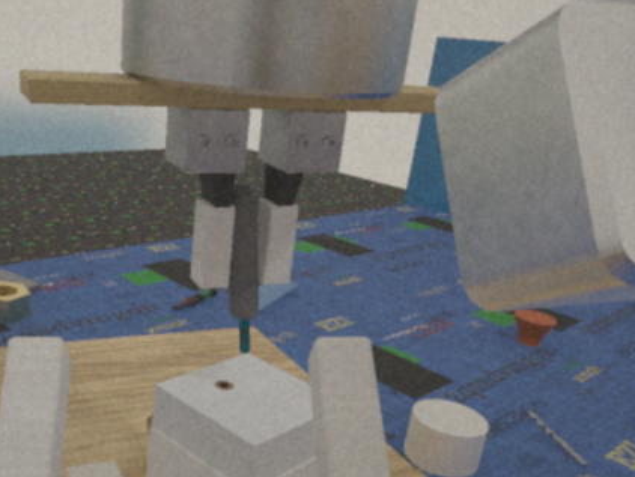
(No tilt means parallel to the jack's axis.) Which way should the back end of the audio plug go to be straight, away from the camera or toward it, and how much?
Away from the camera, 4.7 degrees.
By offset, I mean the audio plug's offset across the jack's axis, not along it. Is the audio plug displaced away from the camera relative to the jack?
No
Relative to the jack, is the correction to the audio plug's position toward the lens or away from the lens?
Away from the lens
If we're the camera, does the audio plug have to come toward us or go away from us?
away from us
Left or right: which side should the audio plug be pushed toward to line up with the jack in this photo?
left
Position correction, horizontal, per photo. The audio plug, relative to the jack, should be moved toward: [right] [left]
Left
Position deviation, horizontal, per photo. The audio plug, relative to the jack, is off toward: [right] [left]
Right
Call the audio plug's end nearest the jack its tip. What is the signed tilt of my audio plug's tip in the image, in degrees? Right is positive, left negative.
7.7°
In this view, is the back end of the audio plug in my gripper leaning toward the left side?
Yes
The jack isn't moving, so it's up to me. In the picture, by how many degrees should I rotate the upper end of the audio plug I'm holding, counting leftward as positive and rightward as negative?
-7.7°
